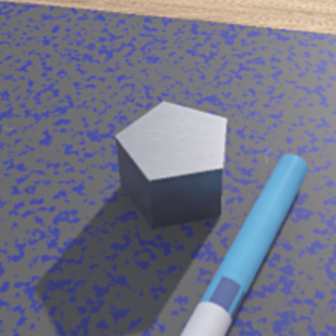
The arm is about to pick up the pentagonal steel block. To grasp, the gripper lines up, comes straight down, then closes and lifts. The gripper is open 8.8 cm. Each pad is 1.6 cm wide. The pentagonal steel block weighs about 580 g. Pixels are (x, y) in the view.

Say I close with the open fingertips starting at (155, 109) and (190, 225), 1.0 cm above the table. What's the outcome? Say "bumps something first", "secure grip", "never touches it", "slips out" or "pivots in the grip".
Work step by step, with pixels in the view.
Way in: clear.
The fingers overlap it by 2.5 cm from their tips.
Width at the pads: 5.3 cm
Once gripped, the pads press on it head-on.
Weight: about 580 g
Center of mass: (176, 164), 0.3 cm horizontally from the middle of where it's gripped
The pads can hold that.
Answer: secure grip
